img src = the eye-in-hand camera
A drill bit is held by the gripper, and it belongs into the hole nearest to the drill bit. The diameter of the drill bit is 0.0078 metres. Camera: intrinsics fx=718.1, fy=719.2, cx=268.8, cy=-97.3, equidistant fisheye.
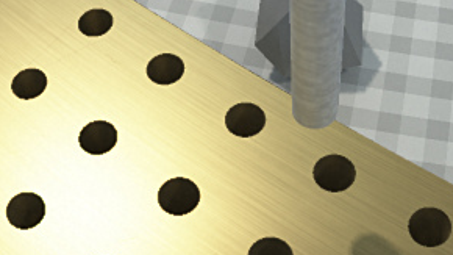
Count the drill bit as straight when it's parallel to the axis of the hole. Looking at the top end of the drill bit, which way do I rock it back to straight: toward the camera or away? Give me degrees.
Toward the camera, 2°
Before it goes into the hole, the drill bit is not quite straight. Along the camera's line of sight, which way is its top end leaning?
Away from the camera
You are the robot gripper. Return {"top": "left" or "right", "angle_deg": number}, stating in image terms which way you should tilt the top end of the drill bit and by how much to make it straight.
{"top": "right", "angle_deg": 2}
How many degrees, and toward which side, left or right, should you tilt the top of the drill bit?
2 degrees, right
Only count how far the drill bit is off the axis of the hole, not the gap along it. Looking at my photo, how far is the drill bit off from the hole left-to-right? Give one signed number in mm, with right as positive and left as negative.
-5.0 mm
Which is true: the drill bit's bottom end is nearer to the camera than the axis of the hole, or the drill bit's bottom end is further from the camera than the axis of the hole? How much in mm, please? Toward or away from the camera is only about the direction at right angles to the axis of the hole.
5.2 mm nearer
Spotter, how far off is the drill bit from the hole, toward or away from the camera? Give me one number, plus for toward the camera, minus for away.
+5.2 mm
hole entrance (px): [334, 173]
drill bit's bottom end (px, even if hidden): [314, 112]
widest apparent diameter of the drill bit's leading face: 37 px
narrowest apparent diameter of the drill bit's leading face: 30 px
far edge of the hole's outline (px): [336, 154]
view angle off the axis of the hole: 26°
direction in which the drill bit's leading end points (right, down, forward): [0.04, 0.76, 0.65]
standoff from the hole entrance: 33.1 mm
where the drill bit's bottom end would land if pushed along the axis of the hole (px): [307, 192]
